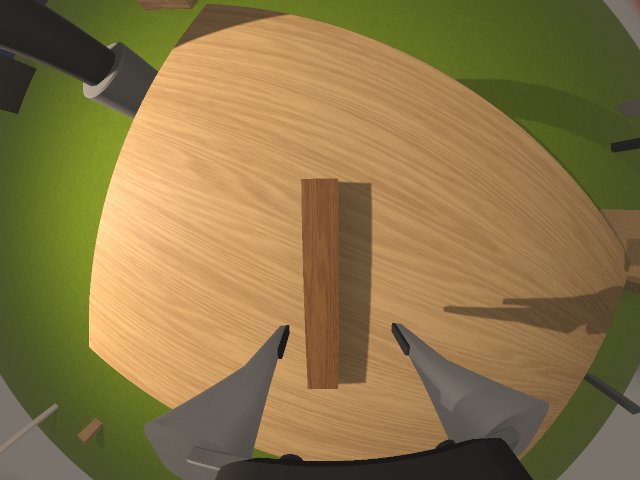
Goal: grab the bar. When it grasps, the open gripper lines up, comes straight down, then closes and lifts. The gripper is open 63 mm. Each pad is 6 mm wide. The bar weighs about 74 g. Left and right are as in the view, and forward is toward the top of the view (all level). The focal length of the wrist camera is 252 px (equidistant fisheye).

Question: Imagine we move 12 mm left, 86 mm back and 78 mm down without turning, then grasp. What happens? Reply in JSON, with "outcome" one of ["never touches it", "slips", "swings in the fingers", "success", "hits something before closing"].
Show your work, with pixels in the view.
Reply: Open fingertips: [290, 369] and [352, 369]
Their height above the table: 9 mm
Way in: clear.
The fingers overlap it by 11 mm from their tips.
Width at the pads: 29 mm
Once gripped, the pads press on it head-on.
Weight: about 74 g
Center of mass: [321, 294], 84 mm horizontally from the middle of where it's gripped
The pads can hold that.
Answer: {"outcome": "success"}

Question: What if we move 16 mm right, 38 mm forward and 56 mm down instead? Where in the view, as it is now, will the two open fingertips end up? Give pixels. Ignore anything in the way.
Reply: [317, 253] and [395, 252]

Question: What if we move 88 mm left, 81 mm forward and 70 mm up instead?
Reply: [72, 196] and [178, 179]

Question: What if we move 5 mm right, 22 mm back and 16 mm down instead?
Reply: [300, 347] and [389, 345]

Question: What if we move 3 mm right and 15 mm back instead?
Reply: [296, 350] and [394, 347]

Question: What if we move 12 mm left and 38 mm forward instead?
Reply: [267, 269] and [376, 268]

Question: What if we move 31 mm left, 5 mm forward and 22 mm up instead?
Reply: [229, 333] and [345, 337]

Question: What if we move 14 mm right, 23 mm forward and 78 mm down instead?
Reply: [315, 267] and [385, 266]
